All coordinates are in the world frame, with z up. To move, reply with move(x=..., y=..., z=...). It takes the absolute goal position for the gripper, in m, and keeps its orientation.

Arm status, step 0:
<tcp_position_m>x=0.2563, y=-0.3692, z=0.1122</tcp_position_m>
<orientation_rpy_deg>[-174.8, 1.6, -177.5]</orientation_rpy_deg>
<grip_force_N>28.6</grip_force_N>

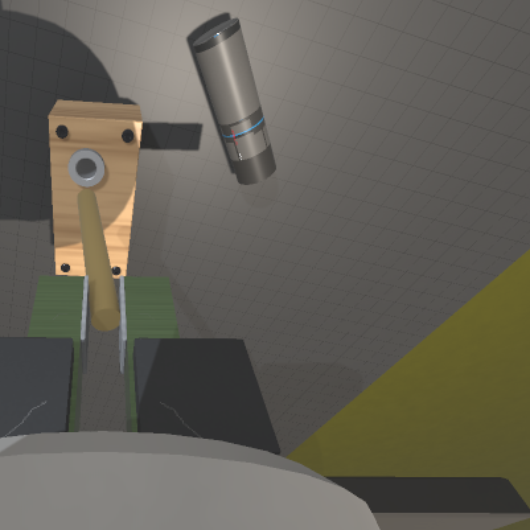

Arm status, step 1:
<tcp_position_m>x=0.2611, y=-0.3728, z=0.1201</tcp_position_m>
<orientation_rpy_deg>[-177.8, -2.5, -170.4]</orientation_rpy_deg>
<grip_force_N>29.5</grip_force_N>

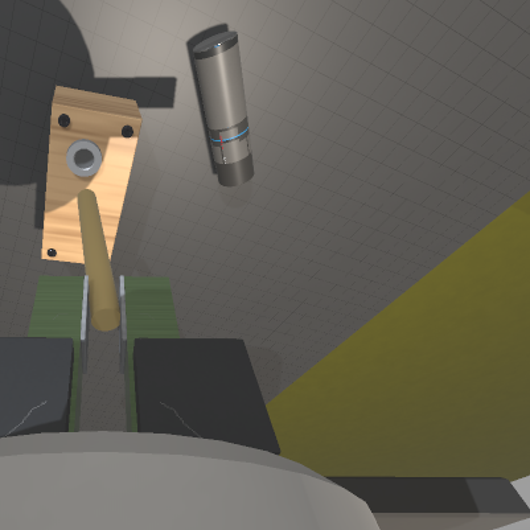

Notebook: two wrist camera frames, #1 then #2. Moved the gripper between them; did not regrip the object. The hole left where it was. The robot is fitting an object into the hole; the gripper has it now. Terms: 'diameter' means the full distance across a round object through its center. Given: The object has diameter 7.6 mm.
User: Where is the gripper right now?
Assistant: x=0.2611, y=-0.3728, z=0.1201
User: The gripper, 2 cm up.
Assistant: move(x=0.2611, y=-0.3728, z=0.1401)
